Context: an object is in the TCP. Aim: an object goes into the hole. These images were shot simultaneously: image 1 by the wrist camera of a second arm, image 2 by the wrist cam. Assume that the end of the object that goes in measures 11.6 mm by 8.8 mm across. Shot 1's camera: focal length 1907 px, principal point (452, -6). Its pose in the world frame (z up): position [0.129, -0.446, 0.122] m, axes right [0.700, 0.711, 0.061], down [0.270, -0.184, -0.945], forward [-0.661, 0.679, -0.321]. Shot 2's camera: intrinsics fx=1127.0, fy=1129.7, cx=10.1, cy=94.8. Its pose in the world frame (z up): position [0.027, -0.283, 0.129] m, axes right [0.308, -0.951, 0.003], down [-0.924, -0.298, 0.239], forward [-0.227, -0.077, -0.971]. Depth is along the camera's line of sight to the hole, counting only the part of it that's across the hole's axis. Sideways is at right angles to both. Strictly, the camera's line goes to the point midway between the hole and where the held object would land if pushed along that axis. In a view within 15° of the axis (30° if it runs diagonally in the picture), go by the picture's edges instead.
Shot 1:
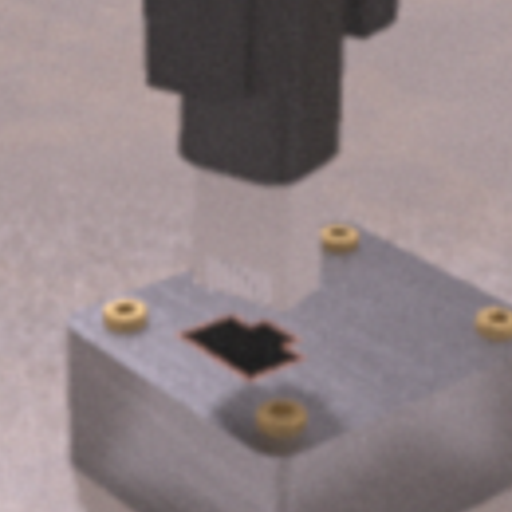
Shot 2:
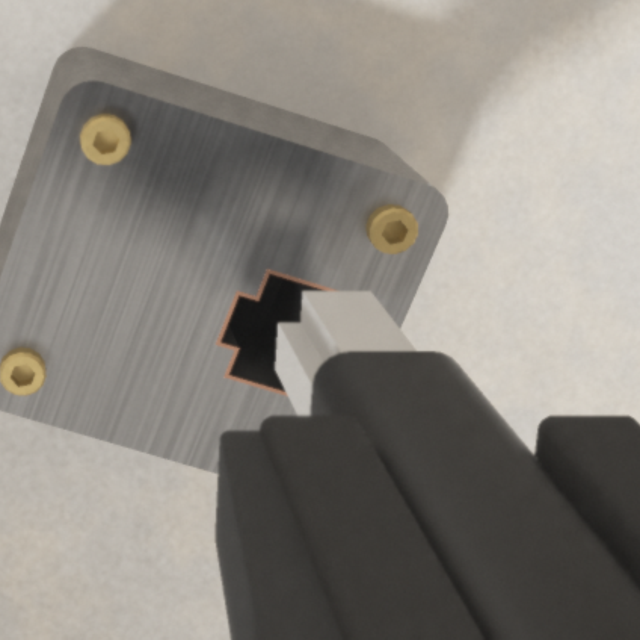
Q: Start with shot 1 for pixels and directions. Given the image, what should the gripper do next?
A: Turn the object 18° clockwise, as seen from its back end. Shift the object 1.5 mm left and 4.0 mm farther from the camera. Then slide it straight in.
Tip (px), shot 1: (256, 286)
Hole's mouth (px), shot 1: (240, 346)
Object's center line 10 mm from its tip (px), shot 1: (258, 200)
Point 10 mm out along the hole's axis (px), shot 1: (242, 264)
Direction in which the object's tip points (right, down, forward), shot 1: [-0.06, 0.94, 0.32]
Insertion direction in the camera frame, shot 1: [-0.06, 0.95, 0.32]
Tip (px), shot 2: (331, 345)
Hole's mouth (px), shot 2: (280, 334)
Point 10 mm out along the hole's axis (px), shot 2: (304, 379)
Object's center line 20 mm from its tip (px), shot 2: (401, 457)
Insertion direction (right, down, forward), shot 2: [0.00, -0.24, 0.97]
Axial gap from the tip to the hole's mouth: 9.5 mm
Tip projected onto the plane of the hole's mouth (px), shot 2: (307, 304)
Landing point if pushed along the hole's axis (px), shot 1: (253, 365)
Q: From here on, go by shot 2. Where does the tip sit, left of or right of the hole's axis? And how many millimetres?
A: 4.0 mm right
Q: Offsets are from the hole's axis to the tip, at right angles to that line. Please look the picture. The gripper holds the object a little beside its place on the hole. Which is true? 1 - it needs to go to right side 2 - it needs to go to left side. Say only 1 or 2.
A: 2
